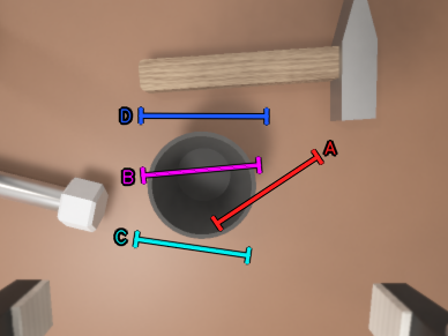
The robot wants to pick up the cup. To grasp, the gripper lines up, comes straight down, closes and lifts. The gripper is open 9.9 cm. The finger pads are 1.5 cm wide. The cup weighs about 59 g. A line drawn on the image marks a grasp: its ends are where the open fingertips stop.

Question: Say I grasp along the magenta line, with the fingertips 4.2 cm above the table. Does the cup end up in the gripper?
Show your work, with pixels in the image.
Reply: Open fingertips: (143, 175) and (258, 165)
Way in: clear.
The fingers overlap it by 3.0 cm from their tips.
Width at the pads: 7.7 cm
Once gripped, the pads press on it head-on.
Weight: about 59 g
Center of mass: (202, 179), 0.9 cm horizontally from the middle of where it's gripped
The pads can hold that.
Answer: Yes
